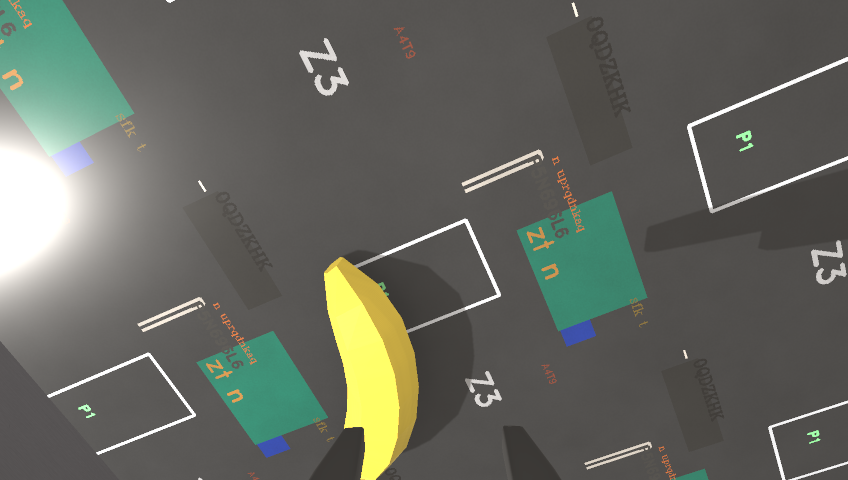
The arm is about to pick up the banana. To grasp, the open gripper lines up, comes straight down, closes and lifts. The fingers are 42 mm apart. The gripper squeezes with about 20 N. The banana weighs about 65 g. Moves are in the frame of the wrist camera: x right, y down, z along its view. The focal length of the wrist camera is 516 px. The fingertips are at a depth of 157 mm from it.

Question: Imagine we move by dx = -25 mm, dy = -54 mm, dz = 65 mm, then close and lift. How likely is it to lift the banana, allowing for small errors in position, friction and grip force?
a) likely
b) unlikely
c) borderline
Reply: b

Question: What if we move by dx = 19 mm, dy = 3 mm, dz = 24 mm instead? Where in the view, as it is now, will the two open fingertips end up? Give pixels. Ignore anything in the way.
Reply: [425, 419] and [545, 418]

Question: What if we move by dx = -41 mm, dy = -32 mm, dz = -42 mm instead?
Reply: [160, 367] and [347, 365]
